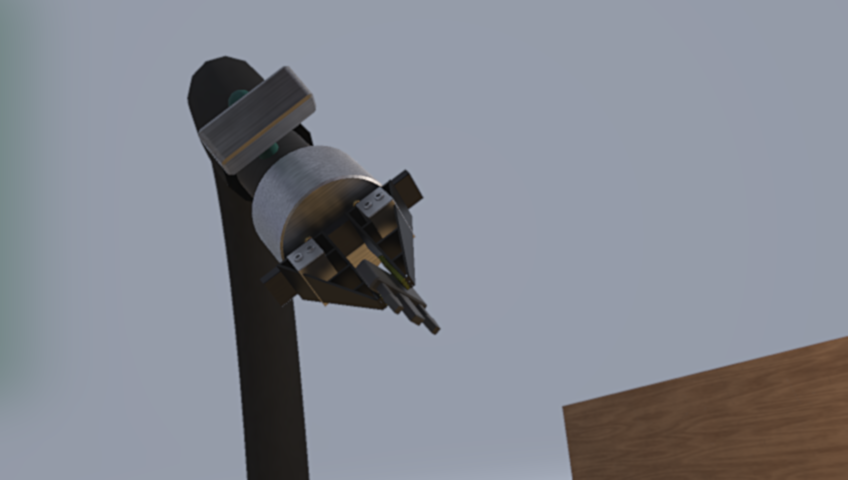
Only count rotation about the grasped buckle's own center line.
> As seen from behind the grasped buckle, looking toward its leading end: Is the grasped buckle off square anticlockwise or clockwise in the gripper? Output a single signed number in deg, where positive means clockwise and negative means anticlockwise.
20.0

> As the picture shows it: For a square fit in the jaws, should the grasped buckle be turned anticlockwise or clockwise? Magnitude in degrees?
20.0° clockwise

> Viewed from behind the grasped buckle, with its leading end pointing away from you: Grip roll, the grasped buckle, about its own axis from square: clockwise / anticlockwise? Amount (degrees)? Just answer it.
20.0° clockwise
